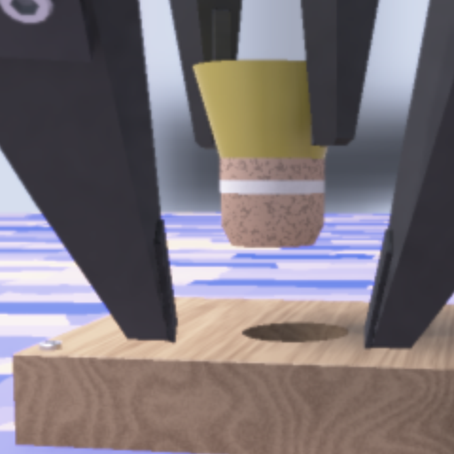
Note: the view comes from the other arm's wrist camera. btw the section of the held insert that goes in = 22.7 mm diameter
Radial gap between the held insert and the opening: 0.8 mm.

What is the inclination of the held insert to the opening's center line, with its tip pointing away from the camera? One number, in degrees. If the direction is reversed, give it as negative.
-0.2
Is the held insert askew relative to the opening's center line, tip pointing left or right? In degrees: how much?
0.1 deg left
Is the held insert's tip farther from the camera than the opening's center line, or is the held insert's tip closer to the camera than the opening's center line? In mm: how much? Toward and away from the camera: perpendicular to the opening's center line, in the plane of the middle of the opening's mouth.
Hard to tell from this view: probably between 7.0 mm closer and 3.0 mm farther. I'd look again from closer, or from another side.
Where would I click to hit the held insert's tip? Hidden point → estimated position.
[273, 244]
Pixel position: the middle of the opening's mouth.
[296, 331]
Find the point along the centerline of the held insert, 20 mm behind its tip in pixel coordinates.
[272, 153]
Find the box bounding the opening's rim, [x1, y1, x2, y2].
[242, 322, 349, 342]
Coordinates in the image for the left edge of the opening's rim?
[241, 332]
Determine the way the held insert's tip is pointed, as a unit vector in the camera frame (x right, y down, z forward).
[0.00, 0.99, 0.11]
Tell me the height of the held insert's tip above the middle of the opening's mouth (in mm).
19.8
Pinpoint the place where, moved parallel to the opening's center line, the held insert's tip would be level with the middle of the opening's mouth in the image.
[273, 332]
